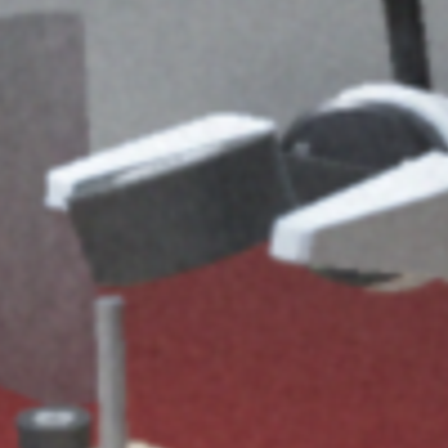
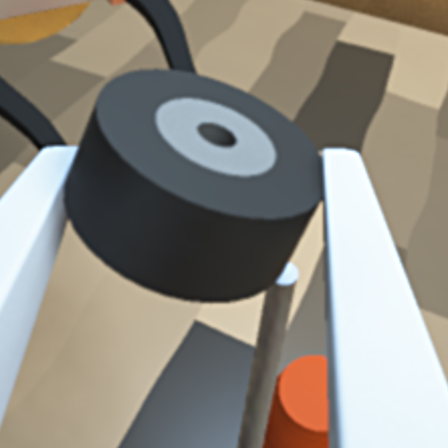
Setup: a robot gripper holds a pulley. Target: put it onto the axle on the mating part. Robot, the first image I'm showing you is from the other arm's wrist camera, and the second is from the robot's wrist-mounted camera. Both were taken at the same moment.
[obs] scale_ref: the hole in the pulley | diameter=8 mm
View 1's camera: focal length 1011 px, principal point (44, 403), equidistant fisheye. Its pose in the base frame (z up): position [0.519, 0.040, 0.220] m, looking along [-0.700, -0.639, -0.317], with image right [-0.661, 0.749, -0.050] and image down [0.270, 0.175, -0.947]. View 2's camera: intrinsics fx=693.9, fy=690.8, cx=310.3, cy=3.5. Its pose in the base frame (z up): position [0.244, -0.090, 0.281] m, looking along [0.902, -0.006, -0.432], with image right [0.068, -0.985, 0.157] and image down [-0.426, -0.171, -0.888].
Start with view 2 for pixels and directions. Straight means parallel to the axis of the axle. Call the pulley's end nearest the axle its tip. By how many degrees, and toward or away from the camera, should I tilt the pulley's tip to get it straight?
8 degrees, away from the camera.

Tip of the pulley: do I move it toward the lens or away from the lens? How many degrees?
Away from the lens, 8°

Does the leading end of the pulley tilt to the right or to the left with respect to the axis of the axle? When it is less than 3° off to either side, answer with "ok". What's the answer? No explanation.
Left

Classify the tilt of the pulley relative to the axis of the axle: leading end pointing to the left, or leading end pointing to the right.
Left

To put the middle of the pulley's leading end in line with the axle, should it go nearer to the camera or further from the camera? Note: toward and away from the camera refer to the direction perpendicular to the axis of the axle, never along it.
Further

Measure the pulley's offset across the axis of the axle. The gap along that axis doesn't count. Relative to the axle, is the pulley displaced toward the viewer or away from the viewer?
Toward the viewer

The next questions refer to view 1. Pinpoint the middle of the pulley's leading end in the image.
(197, 249)

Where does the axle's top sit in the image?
(109, 300)

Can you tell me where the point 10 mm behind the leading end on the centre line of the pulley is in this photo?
(182, 204)

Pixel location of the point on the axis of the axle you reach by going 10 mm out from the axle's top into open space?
(107, 256)

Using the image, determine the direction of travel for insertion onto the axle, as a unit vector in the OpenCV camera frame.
[0.05, 0.95, 0.32]

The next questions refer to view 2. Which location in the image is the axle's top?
(283, 272)

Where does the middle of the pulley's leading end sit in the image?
(180, 214)

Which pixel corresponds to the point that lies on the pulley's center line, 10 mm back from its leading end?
(199, 173)

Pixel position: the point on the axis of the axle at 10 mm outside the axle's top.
(290, 236)

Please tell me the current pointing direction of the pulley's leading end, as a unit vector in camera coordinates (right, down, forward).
[-0.41, 0.87, 0.27]

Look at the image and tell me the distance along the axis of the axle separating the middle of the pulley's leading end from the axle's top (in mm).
13.0

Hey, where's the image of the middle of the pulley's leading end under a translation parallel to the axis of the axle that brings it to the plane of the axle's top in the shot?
(175, 263)

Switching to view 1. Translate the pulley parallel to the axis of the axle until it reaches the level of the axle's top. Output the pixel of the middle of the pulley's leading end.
(198, 310)

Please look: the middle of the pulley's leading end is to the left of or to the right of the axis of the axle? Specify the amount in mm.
19.0 mm right

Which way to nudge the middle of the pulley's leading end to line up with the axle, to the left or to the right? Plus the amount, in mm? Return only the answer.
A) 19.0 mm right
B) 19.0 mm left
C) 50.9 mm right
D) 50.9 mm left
B
